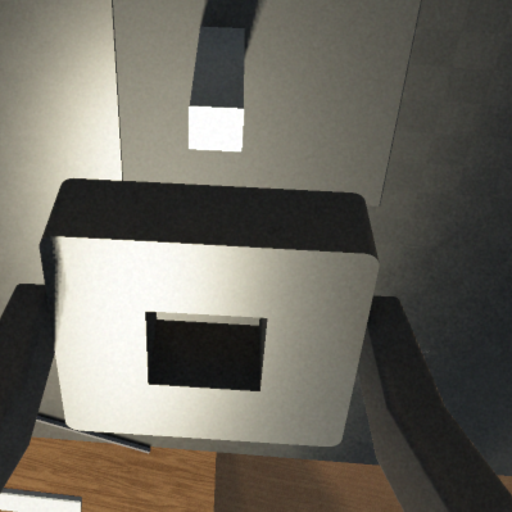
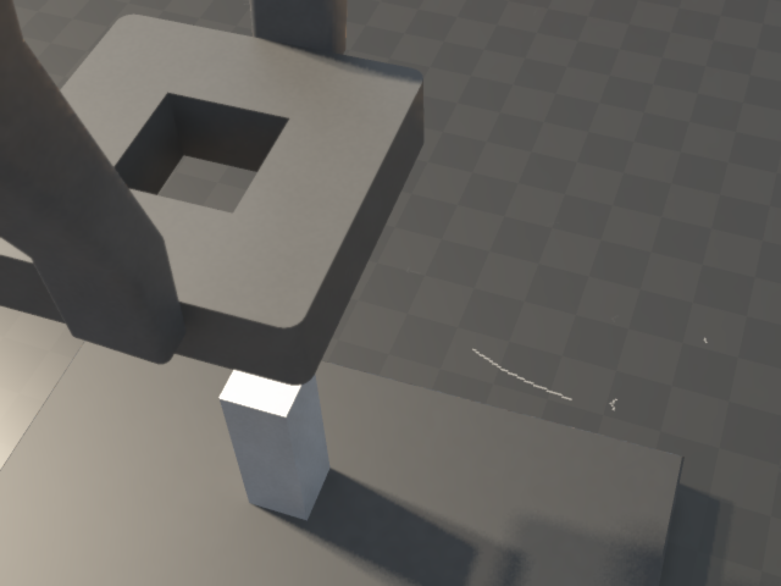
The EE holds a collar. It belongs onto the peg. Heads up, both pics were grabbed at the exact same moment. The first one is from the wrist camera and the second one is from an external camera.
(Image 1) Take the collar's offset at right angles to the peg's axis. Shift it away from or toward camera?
Toward
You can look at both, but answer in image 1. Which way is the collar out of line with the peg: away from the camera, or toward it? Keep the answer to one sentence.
It is out of line away from the camera.
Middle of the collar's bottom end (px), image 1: (208, 287)
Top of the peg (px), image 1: (215, 129)
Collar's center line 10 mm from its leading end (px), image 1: (205, 335)
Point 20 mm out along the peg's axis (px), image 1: (211, 185)
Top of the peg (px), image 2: (266, 378)
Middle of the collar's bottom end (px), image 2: (213, 212)
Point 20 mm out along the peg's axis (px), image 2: (252, 312)
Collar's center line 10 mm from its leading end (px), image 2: (202, 165)
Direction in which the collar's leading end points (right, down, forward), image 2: [0.03, 0.64, 0.77]
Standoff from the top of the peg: 44.8 mm
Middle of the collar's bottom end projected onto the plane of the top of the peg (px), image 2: (252, 378)
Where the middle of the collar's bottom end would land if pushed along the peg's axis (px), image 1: (218, 137)
